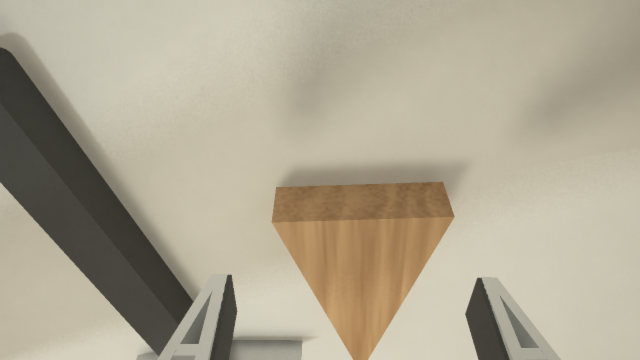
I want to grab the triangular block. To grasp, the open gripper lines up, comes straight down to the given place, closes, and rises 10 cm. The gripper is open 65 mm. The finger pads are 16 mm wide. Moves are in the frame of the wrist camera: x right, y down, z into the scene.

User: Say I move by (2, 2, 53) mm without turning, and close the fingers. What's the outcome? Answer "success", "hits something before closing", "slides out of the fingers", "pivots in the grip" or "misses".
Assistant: success
